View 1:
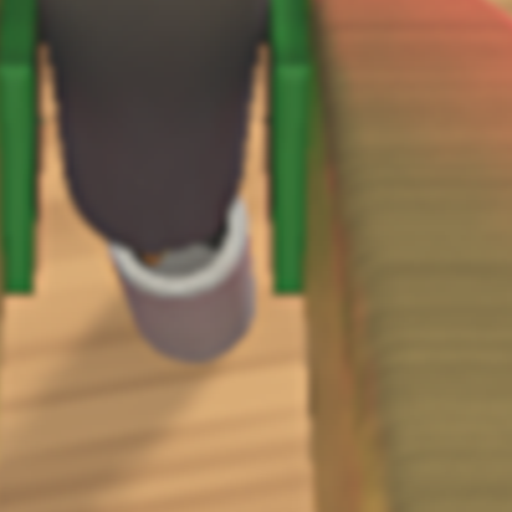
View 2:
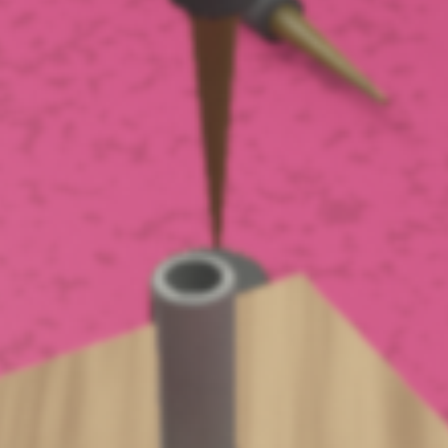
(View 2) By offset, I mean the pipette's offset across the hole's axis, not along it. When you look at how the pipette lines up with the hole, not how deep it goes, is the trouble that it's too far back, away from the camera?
No
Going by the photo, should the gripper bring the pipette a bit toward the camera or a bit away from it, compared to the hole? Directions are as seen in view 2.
A bit away from the camera, 2.0 mm.
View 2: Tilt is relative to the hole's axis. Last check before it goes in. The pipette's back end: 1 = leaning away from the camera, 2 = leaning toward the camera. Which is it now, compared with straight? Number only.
1
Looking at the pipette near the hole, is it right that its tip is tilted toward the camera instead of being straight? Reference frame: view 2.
Yes
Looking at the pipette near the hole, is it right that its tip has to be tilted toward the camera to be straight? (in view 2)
No
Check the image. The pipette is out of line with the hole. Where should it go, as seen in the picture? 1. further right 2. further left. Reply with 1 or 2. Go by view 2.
2
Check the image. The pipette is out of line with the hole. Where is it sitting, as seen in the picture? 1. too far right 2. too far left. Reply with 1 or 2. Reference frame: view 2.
1
